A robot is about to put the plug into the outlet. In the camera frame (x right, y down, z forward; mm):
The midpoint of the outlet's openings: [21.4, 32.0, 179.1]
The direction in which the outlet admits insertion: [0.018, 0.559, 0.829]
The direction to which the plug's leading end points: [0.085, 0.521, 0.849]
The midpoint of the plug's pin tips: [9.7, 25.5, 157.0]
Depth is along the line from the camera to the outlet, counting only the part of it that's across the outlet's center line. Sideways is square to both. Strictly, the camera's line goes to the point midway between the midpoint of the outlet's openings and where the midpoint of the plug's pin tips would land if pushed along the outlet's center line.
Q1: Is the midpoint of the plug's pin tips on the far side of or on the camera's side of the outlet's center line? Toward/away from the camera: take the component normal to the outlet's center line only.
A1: Camera's side
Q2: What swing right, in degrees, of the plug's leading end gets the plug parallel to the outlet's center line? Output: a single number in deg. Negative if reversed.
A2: -3
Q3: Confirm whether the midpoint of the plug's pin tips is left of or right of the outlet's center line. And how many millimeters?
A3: 10 mm left
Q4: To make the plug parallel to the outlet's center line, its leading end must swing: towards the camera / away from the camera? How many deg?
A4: 3° towards
